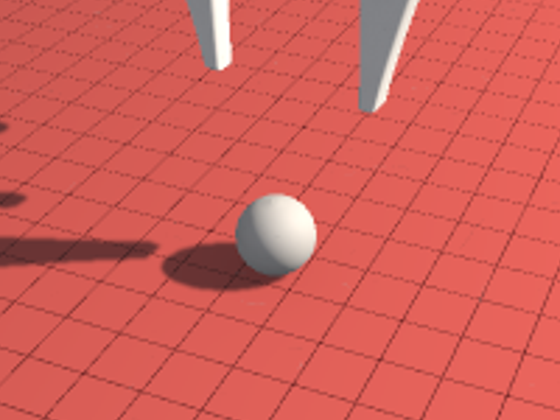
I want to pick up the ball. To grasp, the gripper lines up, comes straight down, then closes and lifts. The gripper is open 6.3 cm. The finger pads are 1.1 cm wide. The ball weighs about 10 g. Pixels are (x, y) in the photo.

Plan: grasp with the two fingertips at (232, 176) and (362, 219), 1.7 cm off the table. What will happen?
The fingers miss it, and close on air.
